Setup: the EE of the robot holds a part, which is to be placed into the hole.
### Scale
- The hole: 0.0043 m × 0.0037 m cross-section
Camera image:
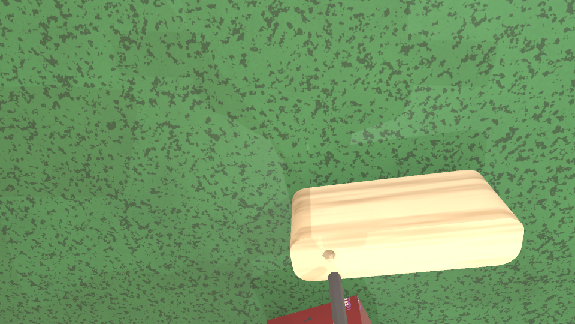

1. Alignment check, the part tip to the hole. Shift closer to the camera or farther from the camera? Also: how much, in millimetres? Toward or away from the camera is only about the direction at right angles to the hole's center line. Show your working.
Leading end at [334, 275], hole at [329, 254]
Gap along the axis ≈ 4.5 mm
Pushed straight in, it lands at [333, 264]
Its miss has a component of 10.1 px farther from the camera
Scale that way ≈ 2.41 px/mm
Offset = 10.1 / 2.41 = 4.2 mm
Final answer: Closer, 4.2 mm
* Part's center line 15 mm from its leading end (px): [339, 319]
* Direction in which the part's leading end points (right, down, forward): [0.01, -0.50, 0.87]
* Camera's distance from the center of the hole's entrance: 11.6 cm
